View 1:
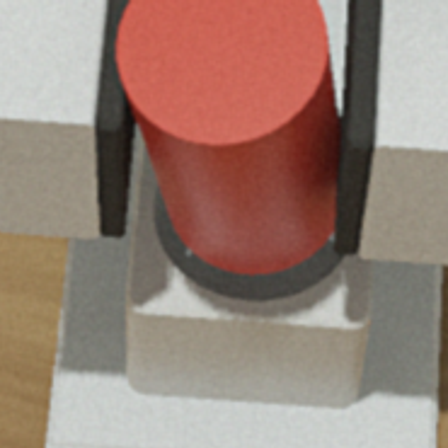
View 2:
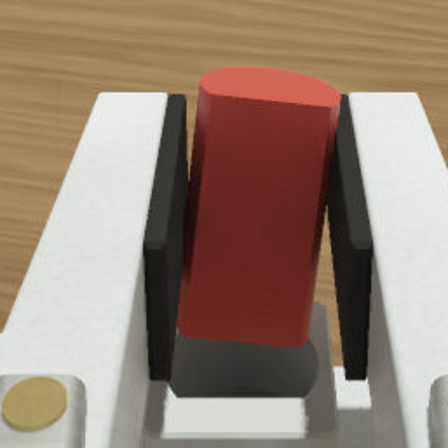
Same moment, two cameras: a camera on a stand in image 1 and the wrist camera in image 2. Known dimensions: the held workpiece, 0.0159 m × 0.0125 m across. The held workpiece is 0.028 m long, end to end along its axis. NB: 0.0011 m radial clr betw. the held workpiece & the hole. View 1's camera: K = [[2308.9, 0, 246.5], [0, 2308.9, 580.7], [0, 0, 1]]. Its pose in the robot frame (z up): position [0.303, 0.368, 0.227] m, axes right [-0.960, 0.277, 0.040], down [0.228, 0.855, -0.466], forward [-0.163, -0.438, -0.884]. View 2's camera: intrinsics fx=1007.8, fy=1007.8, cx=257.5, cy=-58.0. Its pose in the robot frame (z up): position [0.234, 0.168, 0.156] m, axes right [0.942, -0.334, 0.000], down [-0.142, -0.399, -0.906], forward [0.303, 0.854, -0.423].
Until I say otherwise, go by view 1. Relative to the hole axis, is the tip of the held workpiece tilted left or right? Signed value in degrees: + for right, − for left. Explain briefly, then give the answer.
Tip at (256, 187)
20 mm back along its center line: (233, 91)
If it were straight, that would be at (266, 48)
The difference has a component of 29.6 px left
At about 12.73 px/mm, that's 29.6 / 12.73 = 2.3 mm
Its rear end leans asin(2.3 / 20) = 7° that way, so its tip points right
Answer: 7
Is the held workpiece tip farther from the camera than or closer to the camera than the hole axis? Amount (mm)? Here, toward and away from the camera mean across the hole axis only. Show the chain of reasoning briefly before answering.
View 1: tip at (256, 187), hole at (255, 212)
View 2: tip at (241, 321), hole at (241, 361)
Let g be the gap along the axis, d the offset away from view 1's camera, and s the offset to the right in view 1
s ≈ 0.0 mm
In view 1 it looks 2.1 mm out along the axis: 0.53 g + 0.85 d = 2.1
In view 2 it looks 4.4 mm out along the axis: 0.74 g - 0.68 d + 0.01 s = 4.4
Solving: g = 5.2 mm, d = -0.8 mm
Answer: 0.8 mm closer
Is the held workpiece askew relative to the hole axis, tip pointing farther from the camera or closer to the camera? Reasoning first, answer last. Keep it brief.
If it were straight, the held workpiece would be seen about 33° from end-on
It's seen about 22° from end-on
Its rear end leans 33 - 22 = 11° closer to the camera, so its tip points farther from the camera
Answer: farther
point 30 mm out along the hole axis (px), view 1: (269, 3)
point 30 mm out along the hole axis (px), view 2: (240, 139)
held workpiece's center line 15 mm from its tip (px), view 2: (256, 199)
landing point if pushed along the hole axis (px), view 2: (241, 357)
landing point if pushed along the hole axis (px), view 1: (254, 219)
